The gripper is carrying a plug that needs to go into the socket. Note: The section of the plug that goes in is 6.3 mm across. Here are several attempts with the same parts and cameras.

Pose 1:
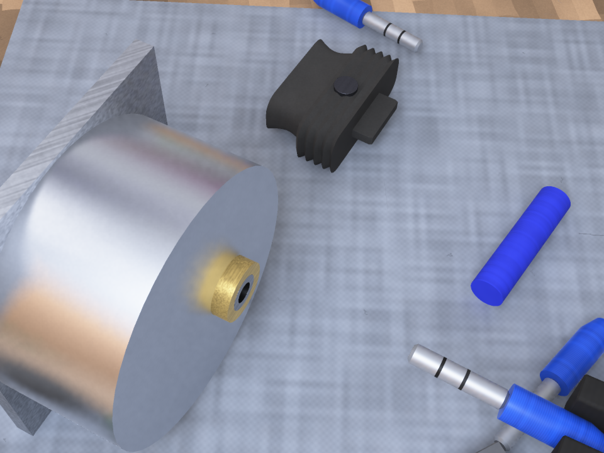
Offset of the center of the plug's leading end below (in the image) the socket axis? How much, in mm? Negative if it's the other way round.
-5.1
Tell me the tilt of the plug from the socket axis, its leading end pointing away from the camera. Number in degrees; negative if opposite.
-4
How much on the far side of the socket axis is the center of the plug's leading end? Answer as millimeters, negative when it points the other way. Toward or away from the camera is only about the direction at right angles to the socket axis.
0.9
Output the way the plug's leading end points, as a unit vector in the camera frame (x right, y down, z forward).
[-0.88, -0.44, 0.17]
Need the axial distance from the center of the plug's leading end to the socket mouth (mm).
53.0 mm

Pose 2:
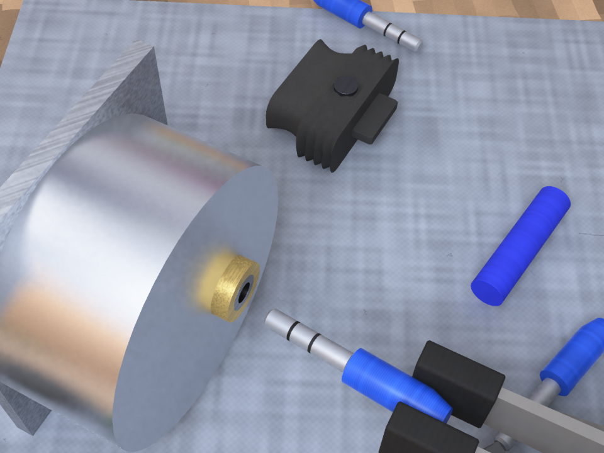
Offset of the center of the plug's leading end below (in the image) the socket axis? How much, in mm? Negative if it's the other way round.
3.3
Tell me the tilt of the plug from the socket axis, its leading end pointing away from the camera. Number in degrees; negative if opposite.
9
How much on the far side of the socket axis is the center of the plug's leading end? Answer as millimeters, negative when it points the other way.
-1.4
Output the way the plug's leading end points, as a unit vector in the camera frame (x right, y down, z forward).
[-0.82, -0.42, 0.40]
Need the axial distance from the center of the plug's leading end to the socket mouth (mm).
10.5 mm

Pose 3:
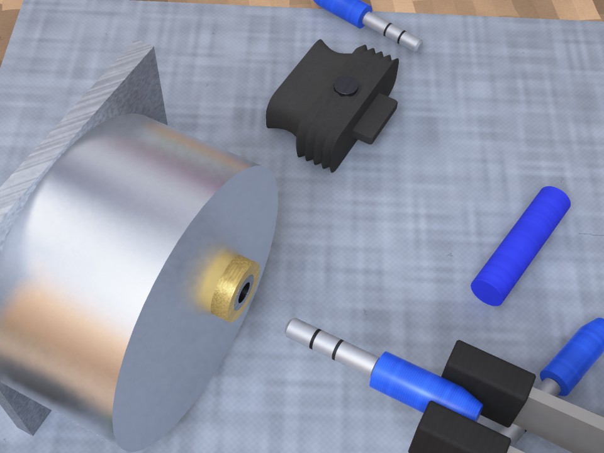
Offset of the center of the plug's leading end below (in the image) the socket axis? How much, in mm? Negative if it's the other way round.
3.3
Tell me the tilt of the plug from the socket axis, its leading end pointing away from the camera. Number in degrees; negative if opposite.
7
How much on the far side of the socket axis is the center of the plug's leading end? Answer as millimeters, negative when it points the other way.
-1.5
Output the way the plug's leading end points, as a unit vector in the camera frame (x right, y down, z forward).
[-0.86, -0.37, 0.36]
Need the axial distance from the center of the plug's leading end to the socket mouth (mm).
17.4 mm

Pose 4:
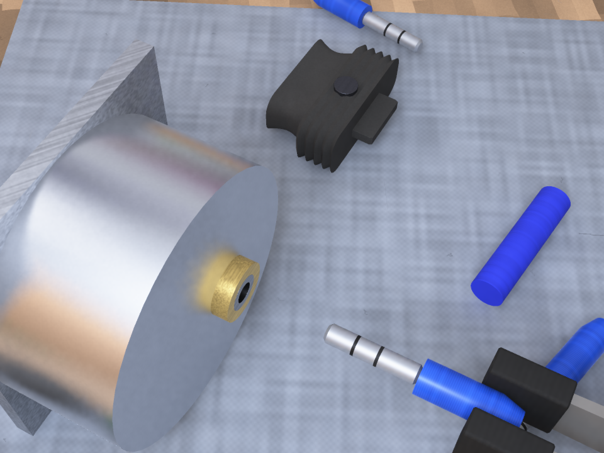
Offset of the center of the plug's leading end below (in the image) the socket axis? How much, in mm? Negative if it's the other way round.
0.0
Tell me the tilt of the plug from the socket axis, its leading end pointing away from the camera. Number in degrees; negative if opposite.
0
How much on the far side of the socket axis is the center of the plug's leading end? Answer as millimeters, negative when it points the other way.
0.0
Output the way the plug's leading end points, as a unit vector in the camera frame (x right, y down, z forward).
[-0.89, -0.39, 0.24]
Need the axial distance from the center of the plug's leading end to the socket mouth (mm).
28.3 mm

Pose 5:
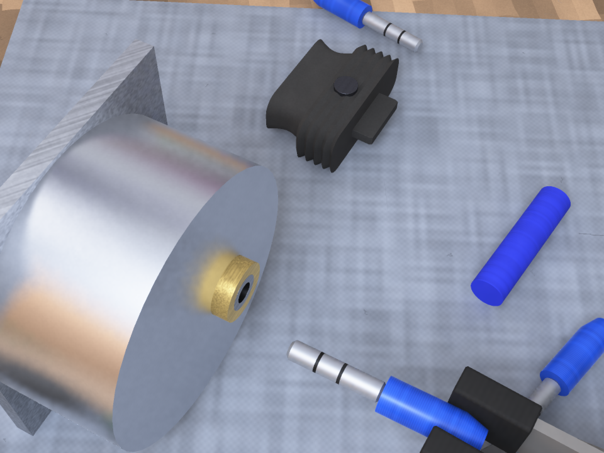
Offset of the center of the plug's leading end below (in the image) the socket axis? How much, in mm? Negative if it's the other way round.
9.0
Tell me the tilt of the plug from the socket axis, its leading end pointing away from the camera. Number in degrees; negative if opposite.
0
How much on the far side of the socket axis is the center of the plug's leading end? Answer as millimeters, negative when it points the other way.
-3.4
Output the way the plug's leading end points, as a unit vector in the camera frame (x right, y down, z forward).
[-0.89, -0.39, 0.24]
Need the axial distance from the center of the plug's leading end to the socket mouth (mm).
21.0 mm

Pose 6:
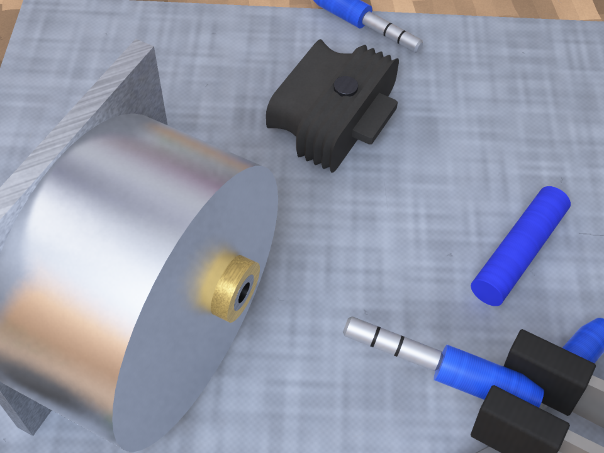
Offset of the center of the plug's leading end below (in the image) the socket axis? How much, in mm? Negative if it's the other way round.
-4.2
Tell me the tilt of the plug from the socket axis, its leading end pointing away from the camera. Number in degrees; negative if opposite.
-8
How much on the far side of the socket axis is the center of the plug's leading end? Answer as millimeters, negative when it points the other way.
1.9
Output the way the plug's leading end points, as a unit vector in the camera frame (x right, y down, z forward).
[-0.93, -0.35, 0.10]
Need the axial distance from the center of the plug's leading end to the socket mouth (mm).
32.1 mm

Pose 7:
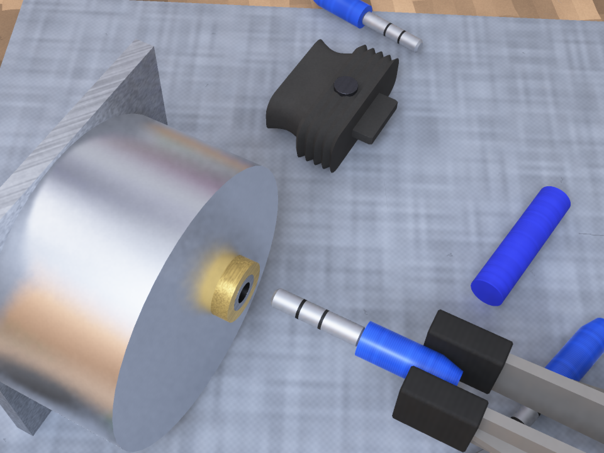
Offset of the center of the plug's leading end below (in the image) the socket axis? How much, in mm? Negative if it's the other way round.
-2.9
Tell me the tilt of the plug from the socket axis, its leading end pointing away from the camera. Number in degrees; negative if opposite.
0
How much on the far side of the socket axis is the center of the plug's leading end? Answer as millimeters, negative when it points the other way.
1.7
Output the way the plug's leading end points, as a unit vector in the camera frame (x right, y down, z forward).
[-0.89, -0.39, 0.24]
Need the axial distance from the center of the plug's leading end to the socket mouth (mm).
8.6 mm

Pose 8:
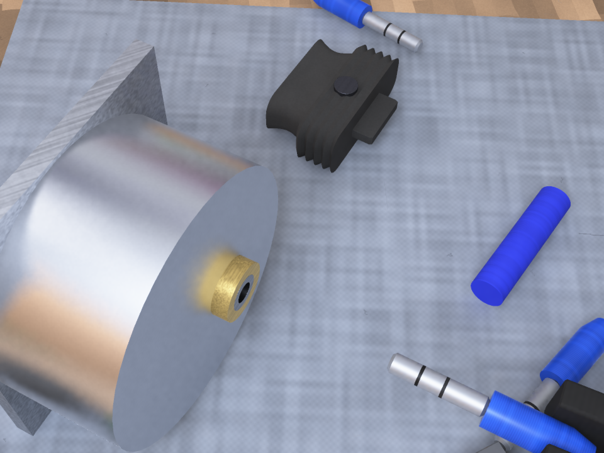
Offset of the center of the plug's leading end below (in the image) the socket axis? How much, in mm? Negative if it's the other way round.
-0.2
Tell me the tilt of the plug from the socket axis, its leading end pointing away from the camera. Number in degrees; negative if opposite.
0
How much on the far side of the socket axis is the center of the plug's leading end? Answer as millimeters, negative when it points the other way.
0.2
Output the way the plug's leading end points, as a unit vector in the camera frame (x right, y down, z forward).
[-0.88, -0.40, 0.24]
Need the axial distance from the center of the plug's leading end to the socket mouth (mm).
48.7 mm
